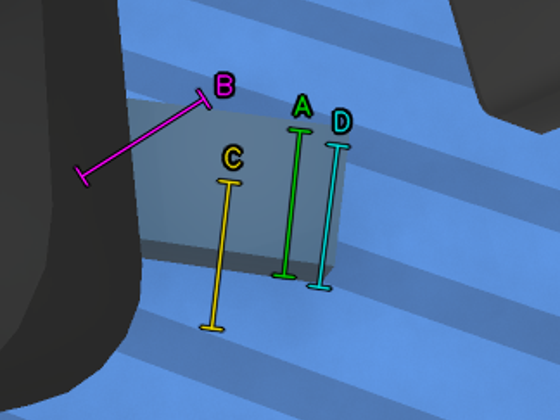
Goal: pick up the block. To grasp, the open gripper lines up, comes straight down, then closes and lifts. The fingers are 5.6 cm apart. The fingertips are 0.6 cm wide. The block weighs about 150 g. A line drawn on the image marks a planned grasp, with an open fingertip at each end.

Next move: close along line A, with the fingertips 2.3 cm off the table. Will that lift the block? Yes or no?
Yes
